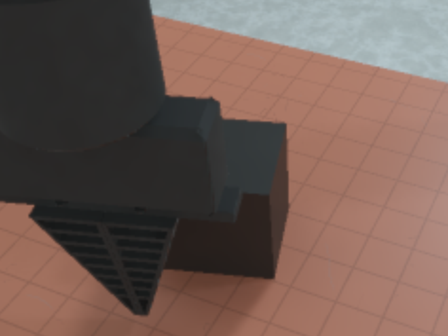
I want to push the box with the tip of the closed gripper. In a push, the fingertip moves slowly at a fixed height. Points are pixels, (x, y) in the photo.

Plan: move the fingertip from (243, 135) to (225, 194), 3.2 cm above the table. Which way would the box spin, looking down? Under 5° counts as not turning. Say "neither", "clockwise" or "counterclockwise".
neither
